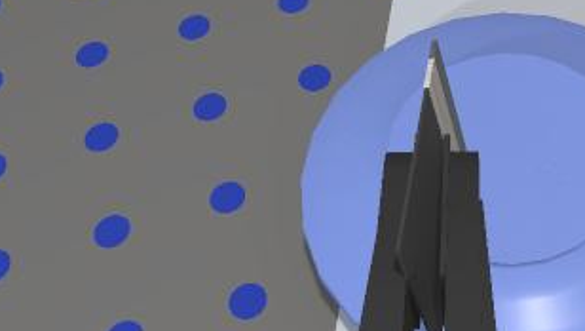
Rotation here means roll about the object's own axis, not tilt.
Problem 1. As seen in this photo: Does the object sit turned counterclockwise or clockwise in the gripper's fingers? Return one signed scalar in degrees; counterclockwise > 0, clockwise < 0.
9

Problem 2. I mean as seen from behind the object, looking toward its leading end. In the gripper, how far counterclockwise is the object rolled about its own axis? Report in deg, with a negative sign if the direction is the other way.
9

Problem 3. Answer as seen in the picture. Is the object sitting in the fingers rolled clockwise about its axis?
no
